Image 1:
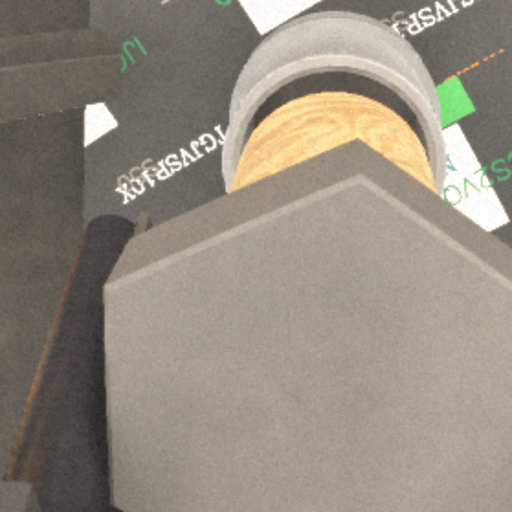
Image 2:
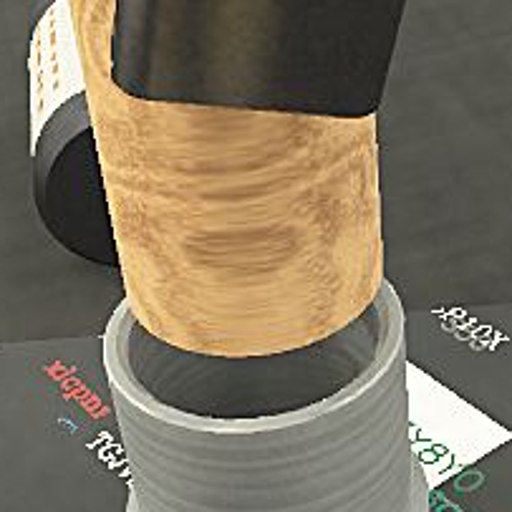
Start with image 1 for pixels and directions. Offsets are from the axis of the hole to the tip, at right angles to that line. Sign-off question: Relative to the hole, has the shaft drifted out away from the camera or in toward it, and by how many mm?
Out away from the camera, 1 mm

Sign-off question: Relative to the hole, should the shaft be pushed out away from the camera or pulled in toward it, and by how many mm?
In toward the camera, 1 mm

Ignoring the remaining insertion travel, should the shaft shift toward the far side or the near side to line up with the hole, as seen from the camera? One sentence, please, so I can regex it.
It should shift toward the near side.
